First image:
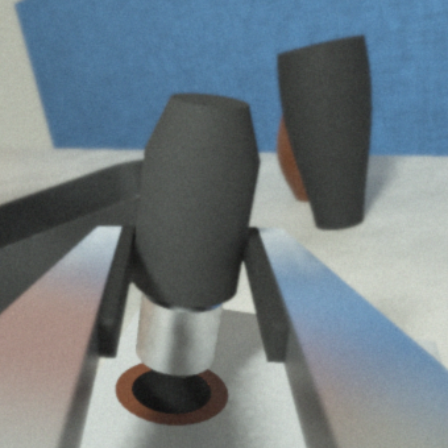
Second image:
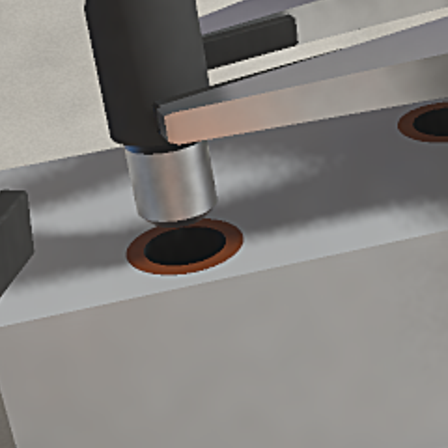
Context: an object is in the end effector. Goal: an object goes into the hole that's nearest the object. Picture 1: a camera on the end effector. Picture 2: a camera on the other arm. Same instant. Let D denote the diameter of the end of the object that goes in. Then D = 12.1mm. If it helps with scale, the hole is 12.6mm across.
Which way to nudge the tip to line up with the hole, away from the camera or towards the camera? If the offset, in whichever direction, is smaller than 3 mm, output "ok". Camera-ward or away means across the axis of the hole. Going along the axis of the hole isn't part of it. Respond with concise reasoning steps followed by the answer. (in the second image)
The second image: tip at (179, 216), hole at (184, 245)
The first image: tip at (173, 362), hole at (171, 389)
Let g be the gap along the axis, d the offset away from the second image's camera, and s the offset to the right in the second image
s ≈ 0.0 mm
In the second image it looks 4.5 mm out along the axis: 0.89 g + 0.45 d = 4.5
In the first image it looks 0.0 mm across the axis (right is positive): 0.96 d - 0.28 s = 0.0
Solving: g = 5.1 mm, d = 0.0 mm
Answer: ok
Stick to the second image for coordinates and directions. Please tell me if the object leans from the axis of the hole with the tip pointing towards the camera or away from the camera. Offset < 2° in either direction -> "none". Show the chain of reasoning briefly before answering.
Tip at (179, 216)
30 mm back along its center line: (142, 18)
If it were straight, that would be at (144, 21)
The difference has a component of 4.3 px away from the camera
At about 2.24 px/mm, that's 4.3 / 2.24 = 1.9 mm
Its tail end leans asin(1.9 / 30) = 4° that way, so its tip points towards the camera
Answer: Towards
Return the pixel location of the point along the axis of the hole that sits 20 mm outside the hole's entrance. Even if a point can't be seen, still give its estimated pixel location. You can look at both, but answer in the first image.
(178, 274)
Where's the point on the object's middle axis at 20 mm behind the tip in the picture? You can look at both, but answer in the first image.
(189, 243)
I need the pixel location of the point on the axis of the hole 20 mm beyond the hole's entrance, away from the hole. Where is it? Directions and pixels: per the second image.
(163, 123)
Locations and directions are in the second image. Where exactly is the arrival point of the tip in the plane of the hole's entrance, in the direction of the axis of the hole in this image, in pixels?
(184, 246)
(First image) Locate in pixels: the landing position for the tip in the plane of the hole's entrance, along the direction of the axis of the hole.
(171, 389)
